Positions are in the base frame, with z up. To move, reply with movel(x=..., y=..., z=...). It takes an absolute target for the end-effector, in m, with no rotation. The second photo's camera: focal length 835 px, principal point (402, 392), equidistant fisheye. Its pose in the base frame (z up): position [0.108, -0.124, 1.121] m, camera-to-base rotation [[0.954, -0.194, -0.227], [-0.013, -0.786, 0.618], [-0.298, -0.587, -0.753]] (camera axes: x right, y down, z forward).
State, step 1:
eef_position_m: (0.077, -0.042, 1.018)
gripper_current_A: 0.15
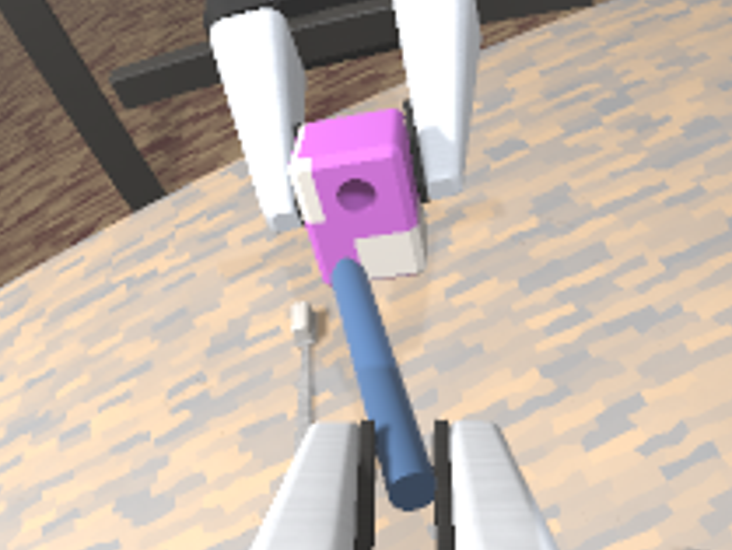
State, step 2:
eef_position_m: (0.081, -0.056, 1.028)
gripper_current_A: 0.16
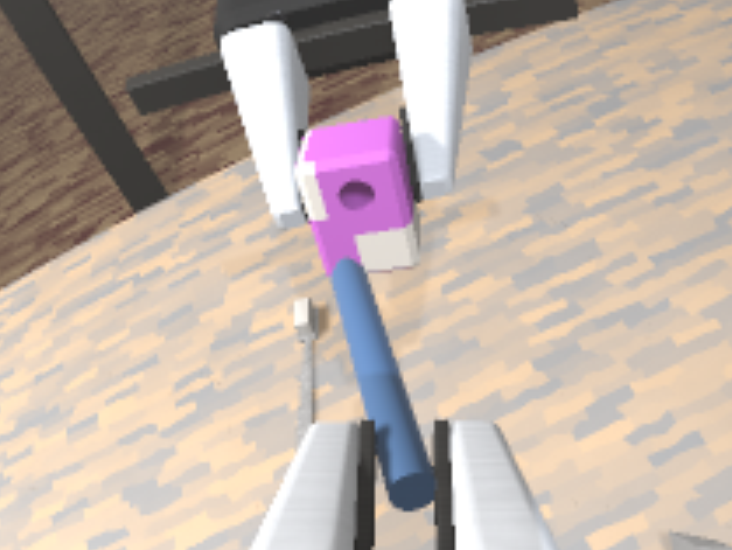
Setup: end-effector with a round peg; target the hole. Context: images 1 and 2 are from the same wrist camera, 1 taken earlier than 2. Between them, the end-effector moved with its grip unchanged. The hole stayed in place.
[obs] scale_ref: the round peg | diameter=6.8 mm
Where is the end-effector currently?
(0.081, -0.056, 1.028)
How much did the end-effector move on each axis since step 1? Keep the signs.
(0.004, -0.014, 0.010)
